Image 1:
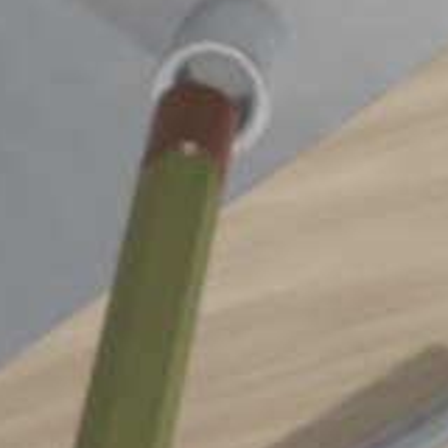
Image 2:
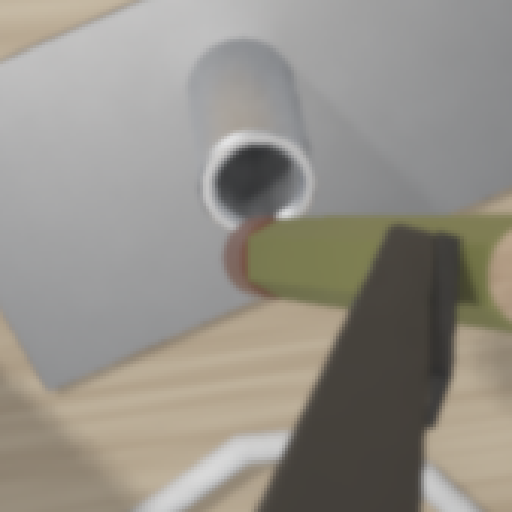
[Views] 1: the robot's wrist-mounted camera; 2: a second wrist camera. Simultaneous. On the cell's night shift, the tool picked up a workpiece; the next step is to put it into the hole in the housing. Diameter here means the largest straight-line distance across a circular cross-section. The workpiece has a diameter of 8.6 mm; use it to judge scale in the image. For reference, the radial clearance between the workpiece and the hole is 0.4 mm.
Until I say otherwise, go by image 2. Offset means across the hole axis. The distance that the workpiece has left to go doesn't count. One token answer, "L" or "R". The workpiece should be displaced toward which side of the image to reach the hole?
R
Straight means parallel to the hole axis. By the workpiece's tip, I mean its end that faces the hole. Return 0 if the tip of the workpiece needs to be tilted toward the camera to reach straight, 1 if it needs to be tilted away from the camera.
0
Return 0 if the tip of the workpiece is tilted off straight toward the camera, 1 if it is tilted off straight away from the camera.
1
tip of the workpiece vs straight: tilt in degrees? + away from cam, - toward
+24°
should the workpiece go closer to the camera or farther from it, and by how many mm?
closer to the camera, 2 mm
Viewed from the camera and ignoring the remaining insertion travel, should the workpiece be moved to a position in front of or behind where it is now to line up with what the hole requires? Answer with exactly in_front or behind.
in_front
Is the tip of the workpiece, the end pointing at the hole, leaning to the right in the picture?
No
